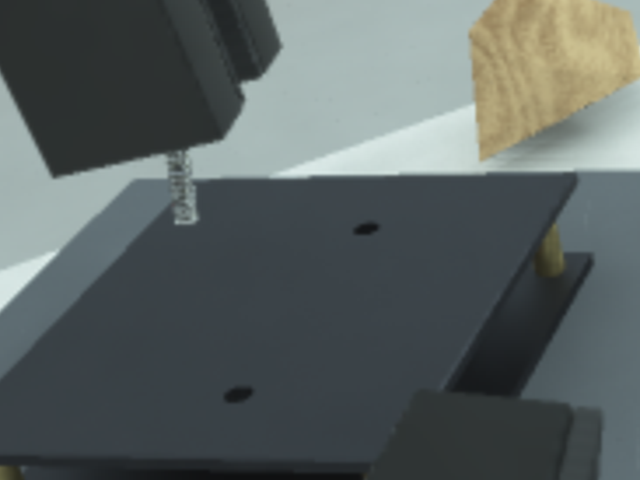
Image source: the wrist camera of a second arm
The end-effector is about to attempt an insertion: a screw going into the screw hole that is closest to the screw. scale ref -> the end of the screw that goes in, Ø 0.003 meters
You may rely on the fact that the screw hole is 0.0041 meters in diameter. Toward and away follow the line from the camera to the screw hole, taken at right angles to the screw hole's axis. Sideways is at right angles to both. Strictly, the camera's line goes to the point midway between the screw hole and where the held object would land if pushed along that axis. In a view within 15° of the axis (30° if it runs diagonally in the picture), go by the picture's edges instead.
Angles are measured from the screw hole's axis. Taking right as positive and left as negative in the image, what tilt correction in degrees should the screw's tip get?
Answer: 7°

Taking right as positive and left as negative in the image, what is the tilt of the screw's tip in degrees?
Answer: -7°
